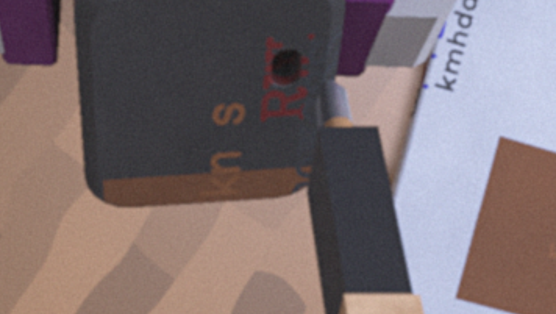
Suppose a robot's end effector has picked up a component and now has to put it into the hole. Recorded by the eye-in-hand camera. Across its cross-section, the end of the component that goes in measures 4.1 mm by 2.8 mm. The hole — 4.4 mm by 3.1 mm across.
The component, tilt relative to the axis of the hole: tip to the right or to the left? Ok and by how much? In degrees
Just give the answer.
2° right
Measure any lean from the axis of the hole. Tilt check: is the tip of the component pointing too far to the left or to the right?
right
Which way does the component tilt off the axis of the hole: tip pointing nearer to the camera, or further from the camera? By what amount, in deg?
0°
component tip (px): (328, 88)
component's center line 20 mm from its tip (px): (353, 228)
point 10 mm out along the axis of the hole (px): (299, 130)
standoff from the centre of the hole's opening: 4.1 mm
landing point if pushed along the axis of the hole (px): (322, 63)
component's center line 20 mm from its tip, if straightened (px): (362, 225)
